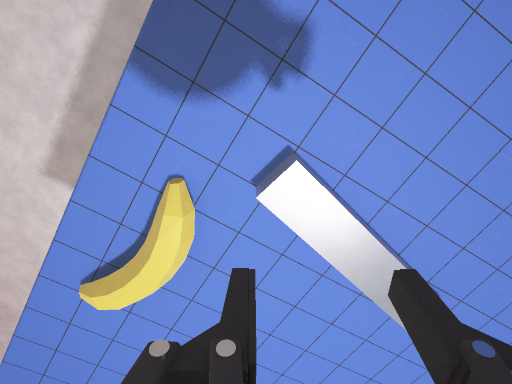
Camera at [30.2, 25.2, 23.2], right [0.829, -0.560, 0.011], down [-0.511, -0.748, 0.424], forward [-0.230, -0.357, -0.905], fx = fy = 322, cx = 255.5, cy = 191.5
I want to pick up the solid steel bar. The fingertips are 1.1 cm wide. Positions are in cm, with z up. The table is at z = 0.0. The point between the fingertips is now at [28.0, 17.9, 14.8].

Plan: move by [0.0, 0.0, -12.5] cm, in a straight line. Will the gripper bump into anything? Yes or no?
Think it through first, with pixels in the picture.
Path of the gripper's tip: [322, 281] to [286, 158]
Height above the table: 14.8 cm to 2.3 cm
Nothing is in the way.
Answer: No

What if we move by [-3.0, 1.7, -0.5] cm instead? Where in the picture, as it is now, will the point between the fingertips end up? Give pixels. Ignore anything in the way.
[221, 280]

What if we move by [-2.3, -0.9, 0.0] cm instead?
[279, 326]
